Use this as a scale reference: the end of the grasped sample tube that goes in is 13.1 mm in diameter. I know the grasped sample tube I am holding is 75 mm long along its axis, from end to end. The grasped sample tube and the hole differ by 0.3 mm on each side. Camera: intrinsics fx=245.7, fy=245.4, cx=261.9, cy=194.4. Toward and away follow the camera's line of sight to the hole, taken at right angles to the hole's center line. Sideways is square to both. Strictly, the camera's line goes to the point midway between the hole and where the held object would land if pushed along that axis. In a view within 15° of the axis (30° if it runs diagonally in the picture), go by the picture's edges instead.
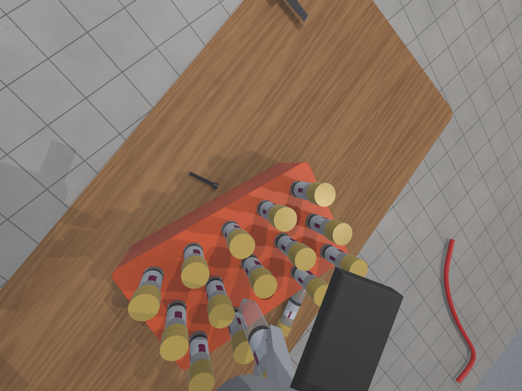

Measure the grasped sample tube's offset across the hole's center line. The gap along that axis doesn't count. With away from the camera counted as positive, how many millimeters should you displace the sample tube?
22.8 mm

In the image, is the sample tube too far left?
Yes

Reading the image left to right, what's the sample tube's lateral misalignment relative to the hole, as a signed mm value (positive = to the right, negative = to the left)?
-17.2 mm
